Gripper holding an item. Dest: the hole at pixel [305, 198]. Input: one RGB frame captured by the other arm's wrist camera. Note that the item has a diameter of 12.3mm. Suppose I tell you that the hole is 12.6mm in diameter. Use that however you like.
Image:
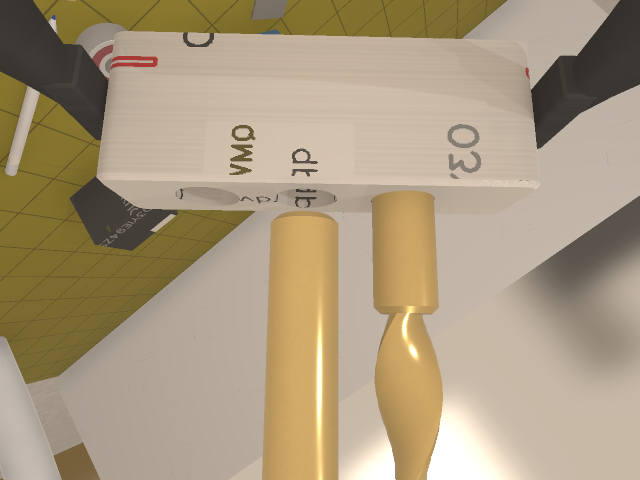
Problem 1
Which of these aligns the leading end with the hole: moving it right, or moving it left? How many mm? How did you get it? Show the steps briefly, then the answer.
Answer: Leading end at (304, 218), hole at (305, 198)
Gap along the axis ≈ 5.9 mm
Pushed straight in, it lands at (305, 187)
Its miss has a component of 0.5 px left
Scale that way ≈ 5.17 px/mm
Offset = 0.5 / 5.17 = 0.1 mm
So: right, 0.1 mm

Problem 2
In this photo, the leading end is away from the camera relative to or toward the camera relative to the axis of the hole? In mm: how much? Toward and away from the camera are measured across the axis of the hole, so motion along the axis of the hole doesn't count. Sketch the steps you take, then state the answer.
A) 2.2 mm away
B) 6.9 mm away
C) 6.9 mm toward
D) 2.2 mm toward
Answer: Leading end at (304, 218), hole at (305, 198)
Gap along the axis ≈ 5.9 mm
Pushed straight in, it lands at (305, 187)
Its miss has a component of 11.2 px toward the camera
Scale that way ≈ 1.63 px/mm
Offset = 11.2 / 1.63 = 6.9 mm
So: C

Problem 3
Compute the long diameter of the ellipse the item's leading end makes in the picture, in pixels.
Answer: 54 px

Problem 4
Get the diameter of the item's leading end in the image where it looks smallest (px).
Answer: 14 px

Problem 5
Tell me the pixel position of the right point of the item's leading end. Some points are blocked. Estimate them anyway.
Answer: (331, 218)

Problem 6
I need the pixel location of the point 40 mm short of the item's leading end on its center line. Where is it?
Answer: (300, 455)

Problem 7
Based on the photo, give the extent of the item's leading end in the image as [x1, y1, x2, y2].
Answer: [277, 210, 331, 224]

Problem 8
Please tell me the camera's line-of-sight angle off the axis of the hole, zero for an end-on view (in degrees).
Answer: 72°

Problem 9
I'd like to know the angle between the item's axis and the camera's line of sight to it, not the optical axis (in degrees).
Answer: 75°

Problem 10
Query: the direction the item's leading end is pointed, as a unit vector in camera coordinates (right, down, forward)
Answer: [0.01, -0.98, 0.20]

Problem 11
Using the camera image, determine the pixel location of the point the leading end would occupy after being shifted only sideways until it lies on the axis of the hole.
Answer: (305, 227)

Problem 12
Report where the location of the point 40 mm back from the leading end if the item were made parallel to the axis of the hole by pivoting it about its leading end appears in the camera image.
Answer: (300, 455)

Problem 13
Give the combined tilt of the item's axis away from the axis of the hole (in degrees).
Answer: 0°
